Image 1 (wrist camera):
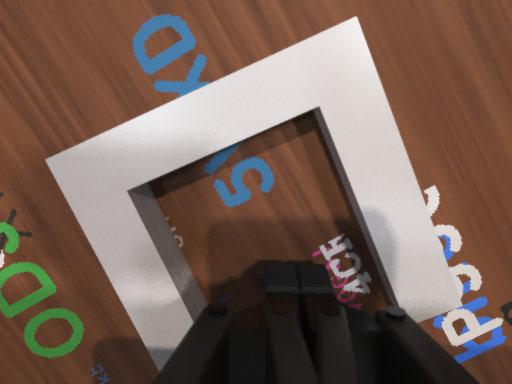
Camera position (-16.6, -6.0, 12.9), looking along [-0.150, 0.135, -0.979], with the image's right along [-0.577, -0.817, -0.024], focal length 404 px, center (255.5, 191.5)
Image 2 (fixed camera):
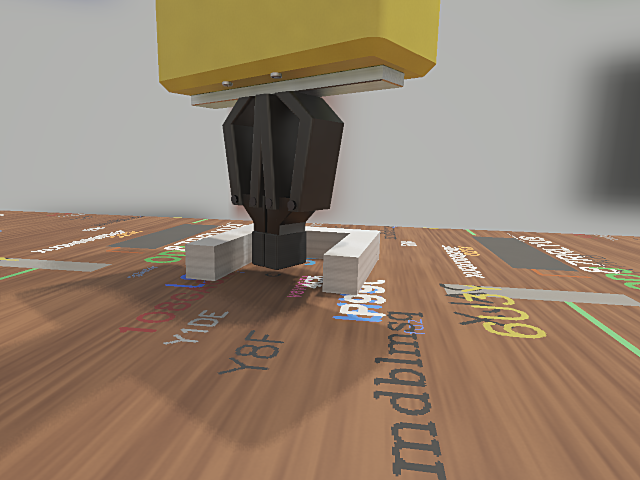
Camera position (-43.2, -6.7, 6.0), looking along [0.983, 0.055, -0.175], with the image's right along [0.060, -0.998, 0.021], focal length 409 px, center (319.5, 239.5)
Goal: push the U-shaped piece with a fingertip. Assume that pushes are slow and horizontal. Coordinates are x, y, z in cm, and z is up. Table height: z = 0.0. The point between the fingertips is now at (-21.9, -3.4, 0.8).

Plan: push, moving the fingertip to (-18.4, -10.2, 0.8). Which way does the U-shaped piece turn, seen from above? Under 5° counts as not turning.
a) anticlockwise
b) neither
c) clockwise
a

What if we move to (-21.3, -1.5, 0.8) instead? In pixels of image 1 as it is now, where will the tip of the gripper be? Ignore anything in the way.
(235, 311)

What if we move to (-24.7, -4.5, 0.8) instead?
(369, 344)

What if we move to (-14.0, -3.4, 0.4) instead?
(145, 90)

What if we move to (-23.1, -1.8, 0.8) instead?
(273, 348)

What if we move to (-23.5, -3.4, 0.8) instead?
(321, 334)
